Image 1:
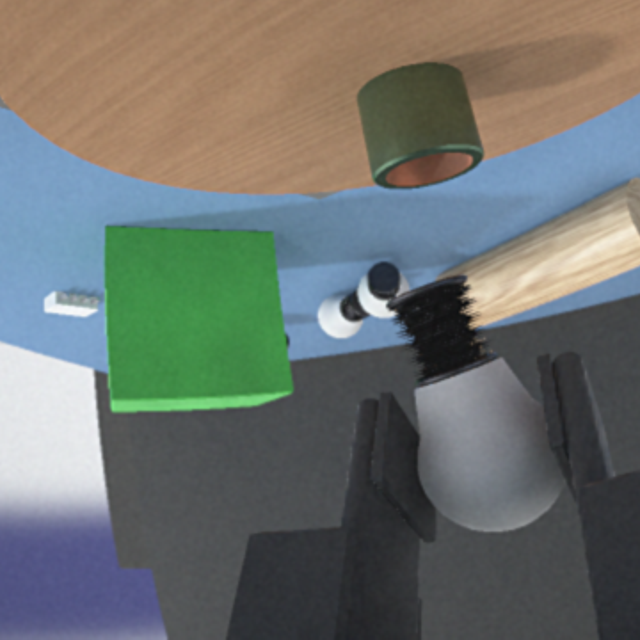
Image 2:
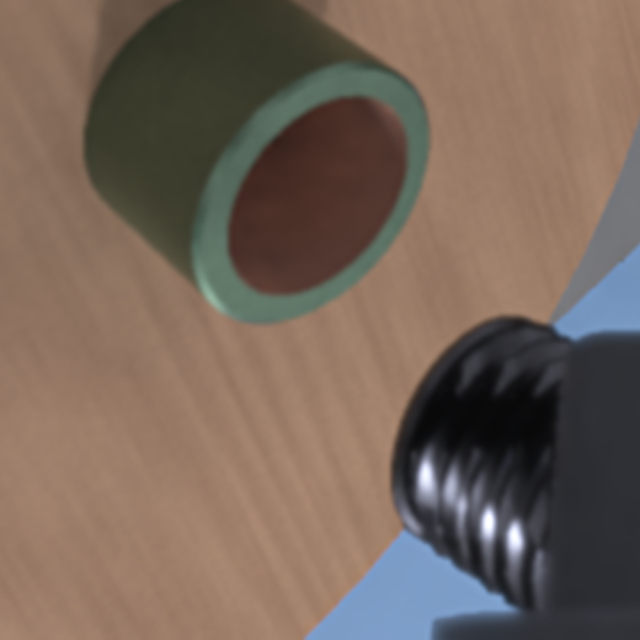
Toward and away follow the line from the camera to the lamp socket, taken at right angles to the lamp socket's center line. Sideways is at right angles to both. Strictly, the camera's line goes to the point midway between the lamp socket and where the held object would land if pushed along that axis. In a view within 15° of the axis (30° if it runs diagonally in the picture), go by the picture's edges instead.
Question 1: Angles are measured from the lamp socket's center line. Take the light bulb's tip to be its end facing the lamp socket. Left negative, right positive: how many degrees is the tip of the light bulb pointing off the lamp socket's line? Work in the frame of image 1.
-7°
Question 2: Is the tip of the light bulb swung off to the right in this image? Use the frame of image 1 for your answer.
No.
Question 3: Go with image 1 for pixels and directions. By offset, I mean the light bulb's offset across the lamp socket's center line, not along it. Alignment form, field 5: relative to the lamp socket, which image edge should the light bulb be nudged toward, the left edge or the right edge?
Right edge
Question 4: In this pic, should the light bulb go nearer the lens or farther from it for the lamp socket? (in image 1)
Farther
